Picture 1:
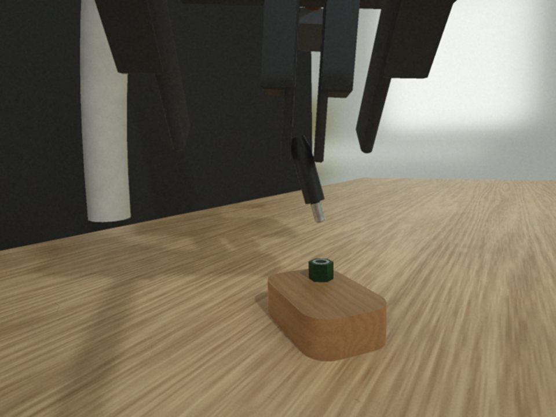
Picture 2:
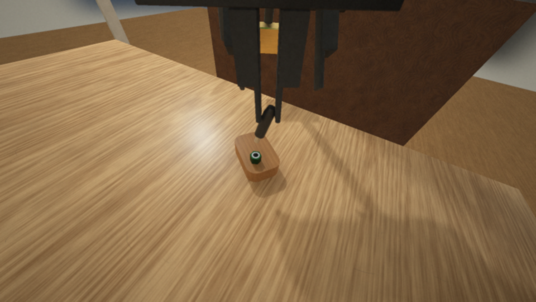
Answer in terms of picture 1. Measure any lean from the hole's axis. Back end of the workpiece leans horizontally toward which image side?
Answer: Left
